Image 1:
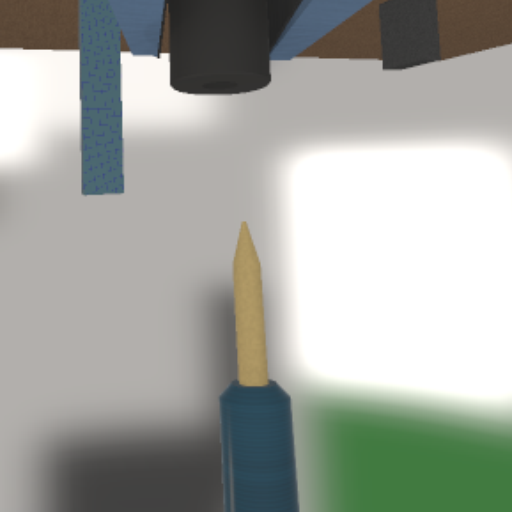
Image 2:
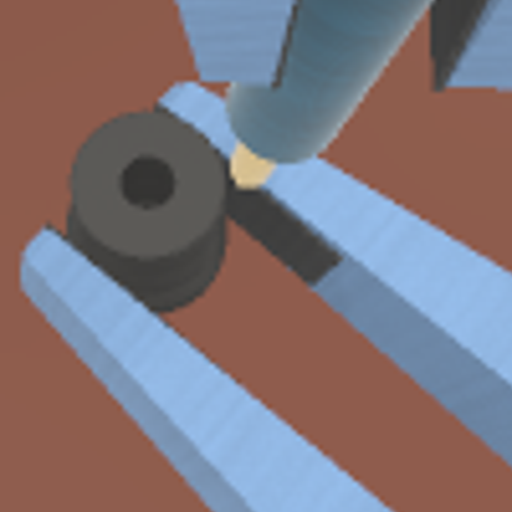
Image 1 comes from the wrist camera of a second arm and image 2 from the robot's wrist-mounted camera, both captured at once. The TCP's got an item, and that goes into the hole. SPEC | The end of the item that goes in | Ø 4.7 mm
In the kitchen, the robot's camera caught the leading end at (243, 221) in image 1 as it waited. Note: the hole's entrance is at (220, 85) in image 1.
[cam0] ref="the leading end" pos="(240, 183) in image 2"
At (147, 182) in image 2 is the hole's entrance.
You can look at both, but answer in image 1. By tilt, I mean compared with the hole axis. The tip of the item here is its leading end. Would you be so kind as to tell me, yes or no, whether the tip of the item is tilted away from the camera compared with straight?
Yes
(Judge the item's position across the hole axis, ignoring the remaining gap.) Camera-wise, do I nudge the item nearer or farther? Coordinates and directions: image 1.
farther
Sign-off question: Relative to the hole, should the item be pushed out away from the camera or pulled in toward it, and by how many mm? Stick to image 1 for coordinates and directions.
Out away from the camera, 14 mm
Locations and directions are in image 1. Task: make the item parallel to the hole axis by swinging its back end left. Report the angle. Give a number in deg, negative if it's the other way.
1.1
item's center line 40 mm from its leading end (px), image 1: (260, 493)
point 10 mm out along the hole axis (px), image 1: (221, 133)
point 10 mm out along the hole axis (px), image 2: (148, 155)
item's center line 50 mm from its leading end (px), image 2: (335, 17)
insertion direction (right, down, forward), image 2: [-0.04, 0.29, 0.96]
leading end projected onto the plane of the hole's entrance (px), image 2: (226, 252)
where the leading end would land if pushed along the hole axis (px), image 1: (237, 68)
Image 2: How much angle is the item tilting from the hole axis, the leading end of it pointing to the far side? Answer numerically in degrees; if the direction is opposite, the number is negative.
3.5
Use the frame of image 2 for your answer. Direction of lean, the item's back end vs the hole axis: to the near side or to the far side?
near side
